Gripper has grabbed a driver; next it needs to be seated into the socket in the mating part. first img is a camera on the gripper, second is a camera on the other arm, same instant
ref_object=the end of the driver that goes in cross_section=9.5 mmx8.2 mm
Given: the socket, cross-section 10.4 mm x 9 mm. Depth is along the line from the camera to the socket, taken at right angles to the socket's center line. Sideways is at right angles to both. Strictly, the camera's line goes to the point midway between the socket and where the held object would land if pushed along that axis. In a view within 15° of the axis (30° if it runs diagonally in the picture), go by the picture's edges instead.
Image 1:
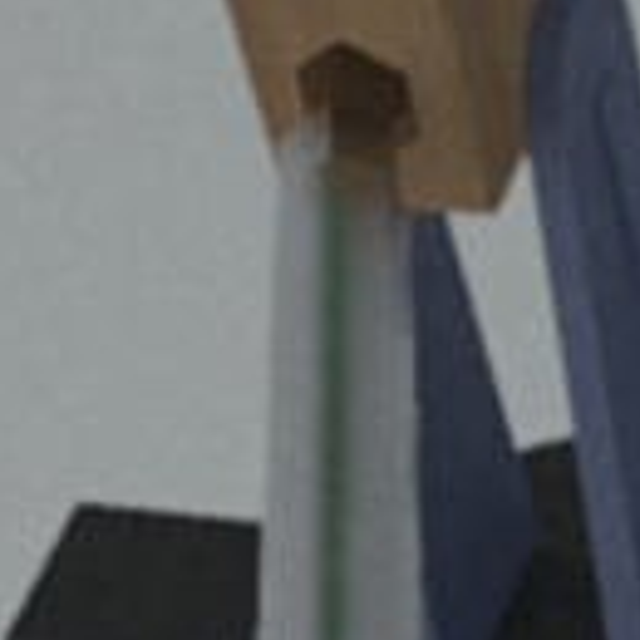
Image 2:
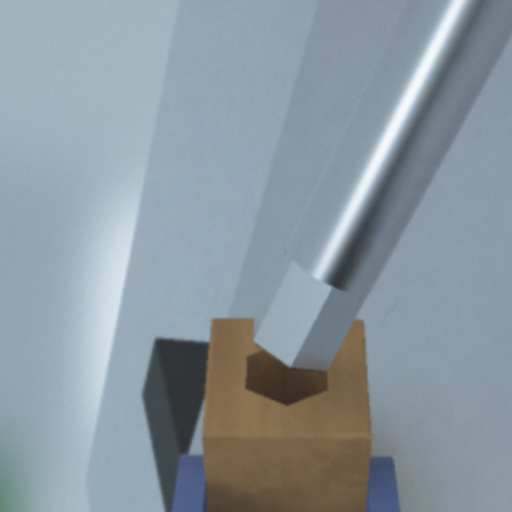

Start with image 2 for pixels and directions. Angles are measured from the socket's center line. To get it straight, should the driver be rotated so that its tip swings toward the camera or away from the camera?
Away from the camera
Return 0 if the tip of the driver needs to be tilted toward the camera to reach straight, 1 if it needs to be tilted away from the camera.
1
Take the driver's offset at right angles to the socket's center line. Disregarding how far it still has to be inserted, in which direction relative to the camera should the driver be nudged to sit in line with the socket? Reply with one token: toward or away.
away
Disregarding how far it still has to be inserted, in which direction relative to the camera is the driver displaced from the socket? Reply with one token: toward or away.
toward
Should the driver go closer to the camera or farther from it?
Farther
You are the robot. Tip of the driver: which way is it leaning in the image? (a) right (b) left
b
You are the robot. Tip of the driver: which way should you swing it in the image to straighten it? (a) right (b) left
a
